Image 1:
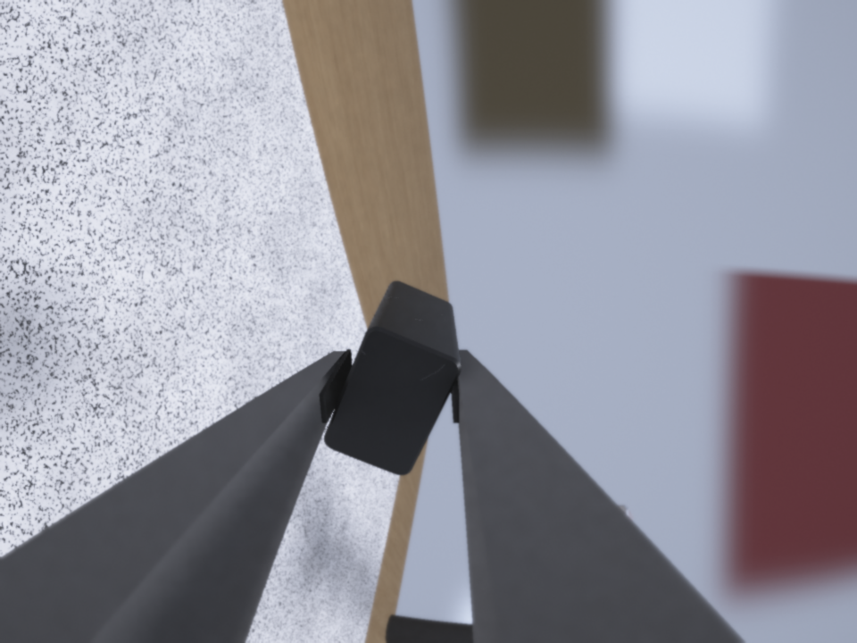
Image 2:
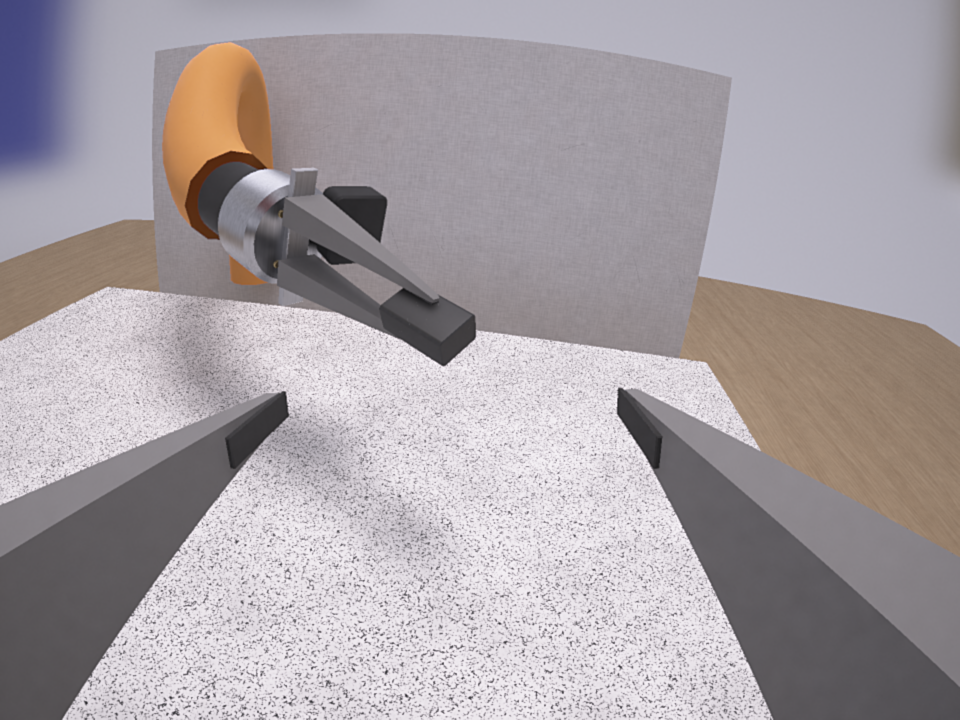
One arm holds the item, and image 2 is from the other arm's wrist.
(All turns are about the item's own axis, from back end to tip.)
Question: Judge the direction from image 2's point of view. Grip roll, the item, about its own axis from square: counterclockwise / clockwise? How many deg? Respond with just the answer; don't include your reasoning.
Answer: 25° counterclockwise
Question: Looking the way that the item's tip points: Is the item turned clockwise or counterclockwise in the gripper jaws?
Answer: clockwise
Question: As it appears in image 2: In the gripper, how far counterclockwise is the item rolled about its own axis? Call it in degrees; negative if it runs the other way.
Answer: 25
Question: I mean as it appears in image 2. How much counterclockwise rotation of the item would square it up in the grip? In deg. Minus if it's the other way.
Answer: -25
